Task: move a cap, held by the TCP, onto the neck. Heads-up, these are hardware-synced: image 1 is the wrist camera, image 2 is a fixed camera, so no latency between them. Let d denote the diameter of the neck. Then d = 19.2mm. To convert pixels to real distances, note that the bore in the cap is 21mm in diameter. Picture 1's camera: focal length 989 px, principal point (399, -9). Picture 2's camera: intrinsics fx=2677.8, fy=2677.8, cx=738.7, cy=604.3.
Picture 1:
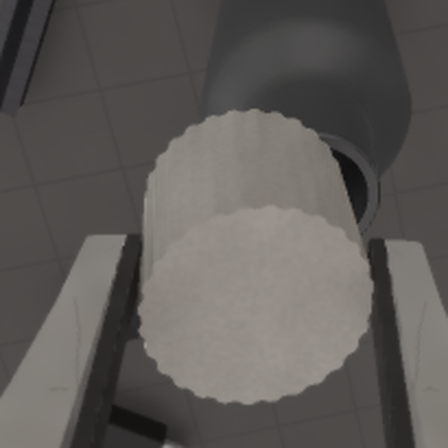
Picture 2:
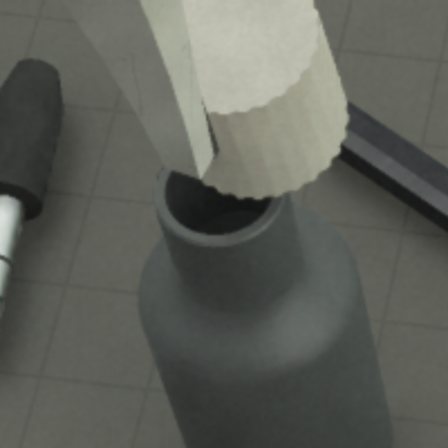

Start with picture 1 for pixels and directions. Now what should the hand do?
Tilt the cap's tail end 6° to the left, pivoting on its leading end. Shift the cap 8.4 mm to the right and 4.1 mm further from the camera. Then push it straight on.
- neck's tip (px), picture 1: (310, 197)
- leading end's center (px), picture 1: (245, 197)
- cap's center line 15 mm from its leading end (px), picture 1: (254, 266)
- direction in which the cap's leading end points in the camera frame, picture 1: [-0.21, -0.32, 0.92]
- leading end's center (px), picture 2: (262, 122)
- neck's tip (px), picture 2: (219, 189)
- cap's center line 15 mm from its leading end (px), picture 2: (240, 65)
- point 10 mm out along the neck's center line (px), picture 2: (207, 148)
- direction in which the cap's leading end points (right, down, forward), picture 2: [0.04, 0.35, 0.93]
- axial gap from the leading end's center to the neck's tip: 7.1 mm
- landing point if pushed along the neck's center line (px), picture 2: (269, 152)
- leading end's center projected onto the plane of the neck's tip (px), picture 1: (247, 170)
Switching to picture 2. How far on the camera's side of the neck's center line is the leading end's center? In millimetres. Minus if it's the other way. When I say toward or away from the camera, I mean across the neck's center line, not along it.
-4.3
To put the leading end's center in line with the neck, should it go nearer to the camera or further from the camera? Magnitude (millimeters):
4.3 mm nearer
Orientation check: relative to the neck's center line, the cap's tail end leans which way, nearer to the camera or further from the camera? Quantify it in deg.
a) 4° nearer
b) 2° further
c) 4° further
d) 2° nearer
a
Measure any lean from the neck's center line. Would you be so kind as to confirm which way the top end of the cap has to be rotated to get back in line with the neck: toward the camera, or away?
Away
